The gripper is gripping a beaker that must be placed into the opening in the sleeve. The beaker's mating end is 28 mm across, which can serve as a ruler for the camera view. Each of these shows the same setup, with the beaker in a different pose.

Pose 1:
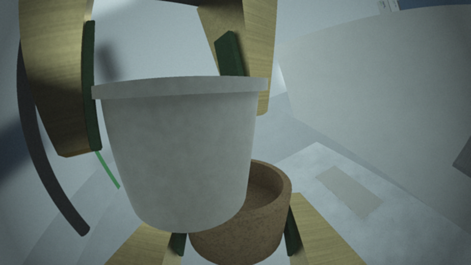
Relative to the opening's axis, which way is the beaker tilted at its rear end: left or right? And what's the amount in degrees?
Right, 1°
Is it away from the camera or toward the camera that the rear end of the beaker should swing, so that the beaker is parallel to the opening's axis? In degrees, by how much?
0°
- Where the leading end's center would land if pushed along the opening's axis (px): (190, 209)

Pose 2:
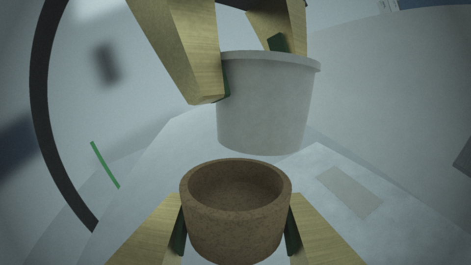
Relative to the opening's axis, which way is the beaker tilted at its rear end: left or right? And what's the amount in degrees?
Right, 3°
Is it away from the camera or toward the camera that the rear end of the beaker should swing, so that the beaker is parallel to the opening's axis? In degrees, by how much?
0°
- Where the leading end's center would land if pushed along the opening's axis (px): (258, 171)

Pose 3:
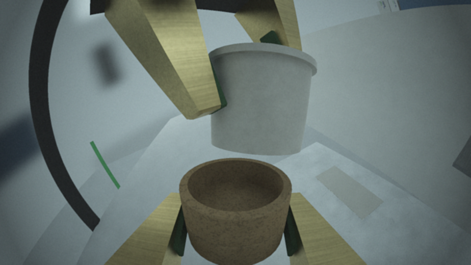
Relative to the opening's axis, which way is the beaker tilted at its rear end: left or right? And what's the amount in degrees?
Right, 3°
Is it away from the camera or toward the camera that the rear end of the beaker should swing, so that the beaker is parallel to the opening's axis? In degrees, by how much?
Toward, 11°
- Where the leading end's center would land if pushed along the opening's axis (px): (254, 176)

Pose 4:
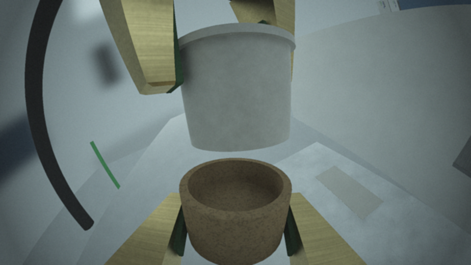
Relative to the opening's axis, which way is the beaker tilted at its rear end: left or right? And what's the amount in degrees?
Left, 5°
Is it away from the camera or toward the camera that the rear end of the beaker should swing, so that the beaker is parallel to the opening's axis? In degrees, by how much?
Toward, 5°
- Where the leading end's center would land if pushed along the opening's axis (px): (239, 182)

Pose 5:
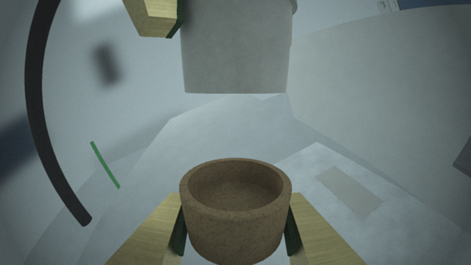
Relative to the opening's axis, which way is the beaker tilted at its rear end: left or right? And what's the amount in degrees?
0°
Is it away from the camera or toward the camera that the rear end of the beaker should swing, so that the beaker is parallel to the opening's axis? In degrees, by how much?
0°
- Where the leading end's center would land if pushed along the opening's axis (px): (235, 180)

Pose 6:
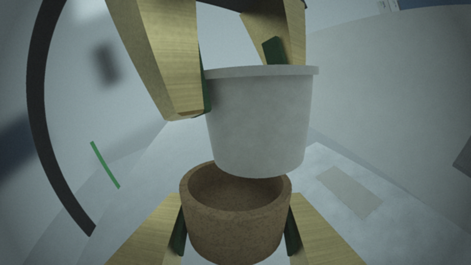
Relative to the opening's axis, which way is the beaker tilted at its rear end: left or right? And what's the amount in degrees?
Left, 4°
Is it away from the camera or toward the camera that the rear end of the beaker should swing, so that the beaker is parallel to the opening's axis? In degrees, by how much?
Away, 3°
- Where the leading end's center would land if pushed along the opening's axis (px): (257, 178)
